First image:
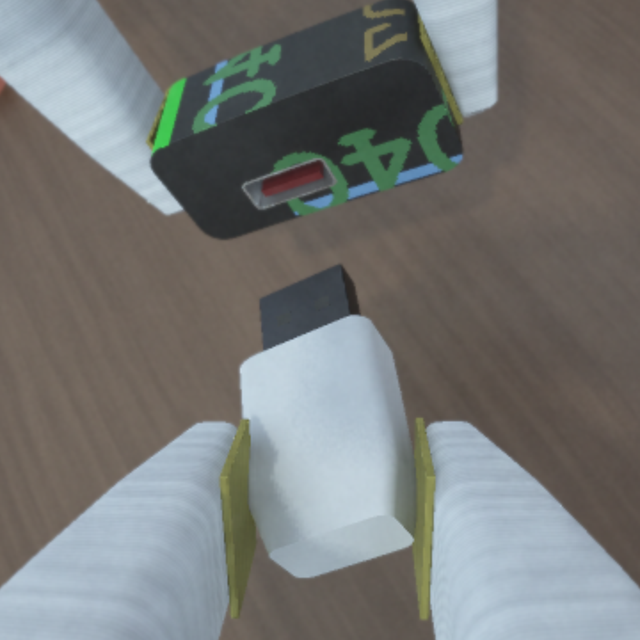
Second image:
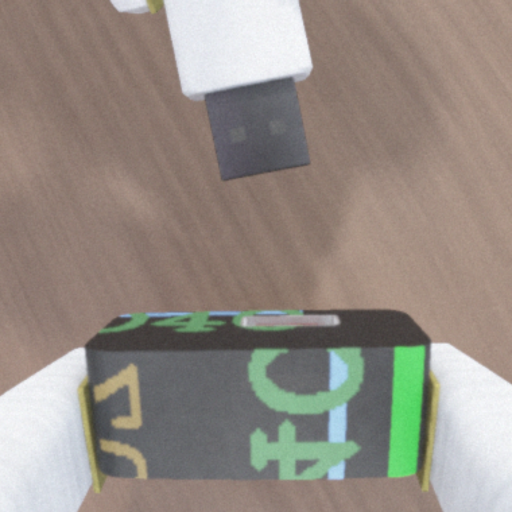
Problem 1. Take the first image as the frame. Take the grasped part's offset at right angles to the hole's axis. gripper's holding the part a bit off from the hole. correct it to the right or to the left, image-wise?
to the left
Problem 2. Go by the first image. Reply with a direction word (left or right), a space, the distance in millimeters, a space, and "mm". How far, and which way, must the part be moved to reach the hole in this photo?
left 3 mm
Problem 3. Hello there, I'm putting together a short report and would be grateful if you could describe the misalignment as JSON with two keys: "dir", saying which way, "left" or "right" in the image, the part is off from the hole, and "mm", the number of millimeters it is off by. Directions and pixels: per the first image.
{"dir": "right", "mm": 3}
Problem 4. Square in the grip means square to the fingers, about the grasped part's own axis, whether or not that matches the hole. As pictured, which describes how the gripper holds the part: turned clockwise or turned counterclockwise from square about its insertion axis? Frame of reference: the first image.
It's held turned counterclockwise from square.
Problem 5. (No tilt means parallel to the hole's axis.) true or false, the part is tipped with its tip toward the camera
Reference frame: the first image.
false
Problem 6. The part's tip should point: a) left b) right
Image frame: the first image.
b
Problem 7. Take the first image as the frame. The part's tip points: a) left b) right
a
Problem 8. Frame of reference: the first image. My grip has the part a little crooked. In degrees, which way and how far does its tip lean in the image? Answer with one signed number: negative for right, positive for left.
7°
